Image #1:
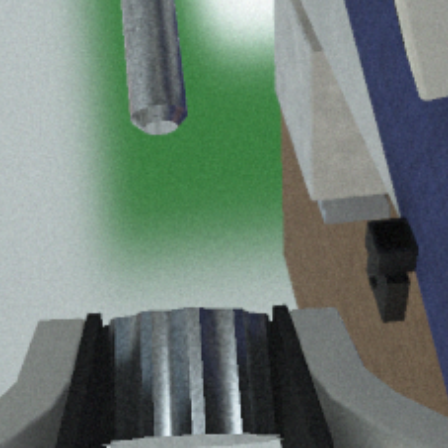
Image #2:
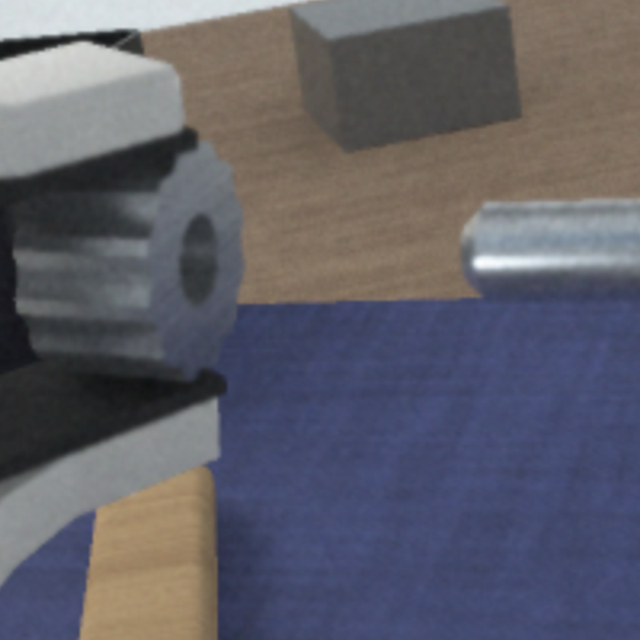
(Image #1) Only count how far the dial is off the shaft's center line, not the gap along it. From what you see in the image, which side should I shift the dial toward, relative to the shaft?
The left
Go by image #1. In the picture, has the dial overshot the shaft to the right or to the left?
It has overshot to the right.
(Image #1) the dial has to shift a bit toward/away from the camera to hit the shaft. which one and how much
toward, 2.3 mm
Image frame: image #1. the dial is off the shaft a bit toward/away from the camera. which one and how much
away, 2.3 mm
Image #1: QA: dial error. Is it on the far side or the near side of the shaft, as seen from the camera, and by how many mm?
Far side, 2.3 mm
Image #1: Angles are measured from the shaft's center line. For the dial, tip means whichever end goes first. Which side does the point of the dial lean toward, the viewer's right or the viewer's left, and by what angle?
The viewer's right, 3.4°
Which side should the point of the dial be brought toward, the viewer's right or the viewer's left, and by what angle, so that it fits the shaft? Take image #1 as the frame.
The viewer's left, 3.4°
